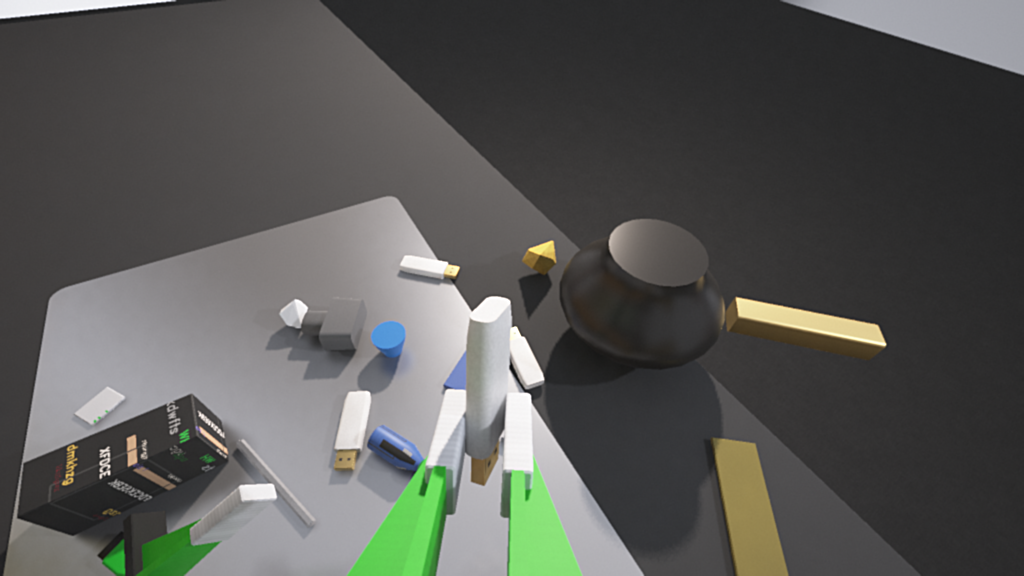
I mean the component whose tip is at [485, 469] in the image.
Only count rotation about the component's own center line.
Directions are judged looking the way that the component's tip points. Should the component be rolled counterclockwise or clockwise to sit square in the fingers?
Counterclockwise
